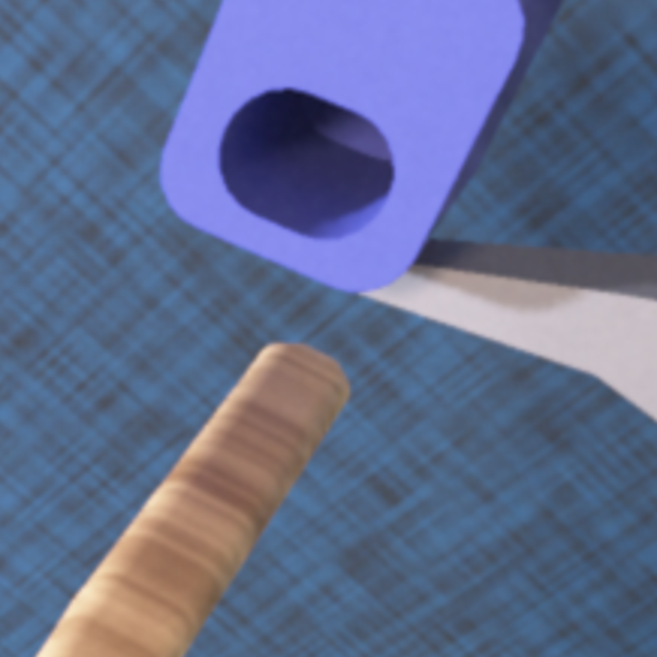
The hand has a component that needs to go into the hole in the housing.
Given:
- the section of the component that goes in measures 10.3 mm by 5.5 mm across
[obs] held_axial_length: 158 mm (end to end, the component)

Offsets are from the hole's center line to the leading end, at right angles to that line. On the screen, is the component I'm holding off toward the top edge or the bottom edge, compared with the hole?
bottom

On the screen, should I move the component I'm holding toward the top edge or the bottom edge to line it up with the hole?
top

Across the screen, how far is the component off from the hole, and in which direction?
4 mm to the right

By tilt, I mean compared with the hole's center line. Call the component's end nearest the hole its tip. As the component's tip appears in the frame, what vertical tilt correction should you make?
Tip tilted down

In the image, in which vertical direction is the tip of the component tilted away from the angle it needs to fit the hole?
Up

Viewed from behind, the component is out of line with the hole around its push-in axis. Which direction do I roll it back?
Counterclockwise

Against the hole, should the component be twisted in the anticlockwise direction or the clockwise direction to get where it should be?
anticlockwise
